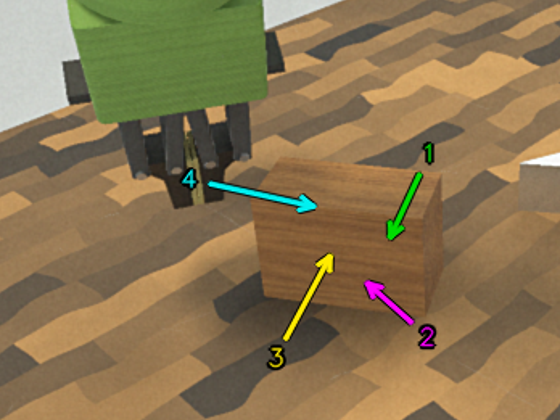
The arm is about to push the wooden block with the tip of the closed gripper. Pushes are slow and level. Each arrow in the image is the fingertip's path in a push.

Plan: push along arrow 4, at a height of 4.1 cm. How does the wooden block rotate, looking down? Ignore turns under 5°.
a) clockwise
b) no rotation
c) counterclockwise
b
